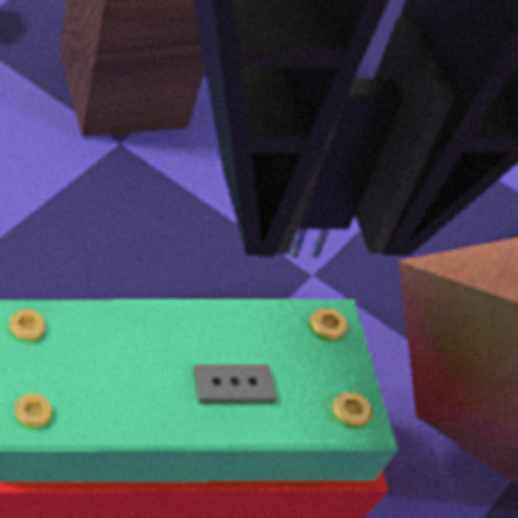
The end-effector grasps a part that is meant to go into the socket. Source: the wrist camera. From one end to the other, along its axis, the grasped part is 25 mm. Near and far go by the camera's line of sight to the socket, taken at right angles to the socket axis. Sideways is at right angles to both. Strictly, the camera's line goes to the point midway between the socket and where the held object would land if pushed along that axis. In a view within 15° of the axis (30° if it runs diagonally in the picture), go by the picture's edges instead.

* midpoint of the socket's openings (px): [235, 381]
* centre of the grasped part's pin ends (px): [294, 255]
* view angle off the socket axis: 34.5 deg
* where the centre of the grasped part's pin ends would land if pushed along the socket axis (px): [236, 380]
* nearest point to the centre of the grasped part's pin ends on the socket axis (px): [292, 255]
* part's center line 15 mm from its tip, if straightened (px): [332, 170]
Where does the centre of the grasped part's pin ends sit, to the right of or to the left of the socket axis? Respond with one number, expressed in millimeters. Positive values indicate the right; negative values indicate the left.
+0.1
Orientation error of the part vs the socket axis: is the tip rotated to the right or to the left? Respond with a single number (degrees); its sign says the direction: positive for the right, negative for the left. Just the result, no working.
+2.9
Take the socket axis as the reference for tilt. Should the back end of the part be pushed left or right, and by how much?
Right, 2.9°
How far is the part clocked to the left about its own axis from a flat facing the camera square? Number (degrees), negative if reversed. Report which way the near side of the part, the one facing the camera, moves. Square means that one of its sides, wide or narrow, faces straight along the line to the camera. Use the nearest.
-26.8
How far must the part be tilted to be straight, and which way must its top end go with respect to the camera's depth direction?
5.2 degrees, top end toward the camera
